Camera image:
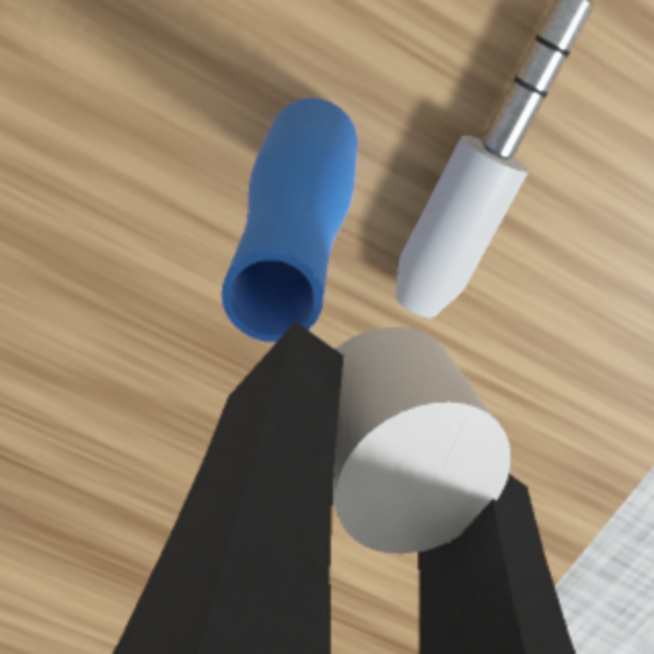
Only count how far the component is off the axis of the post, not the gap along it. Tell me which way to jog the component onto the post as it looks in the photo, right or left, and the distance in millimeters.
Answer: Left, 12.6 millimeters
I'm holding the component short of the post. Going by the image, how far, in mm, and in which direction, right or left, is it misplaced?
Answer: 12.6 mm, right
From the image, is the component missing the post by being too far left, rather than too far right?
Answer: No
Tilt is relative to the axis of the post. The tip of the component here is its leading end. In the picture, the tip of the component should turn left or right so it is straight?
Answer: right
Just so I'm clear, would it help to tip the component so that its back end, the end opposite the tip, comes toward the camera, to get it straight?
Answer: Yes
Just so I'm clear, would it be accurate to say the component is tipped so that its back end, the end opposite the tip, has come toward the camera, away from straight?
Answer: No
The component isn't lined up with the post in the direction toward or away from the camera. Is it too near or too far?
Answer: Too far
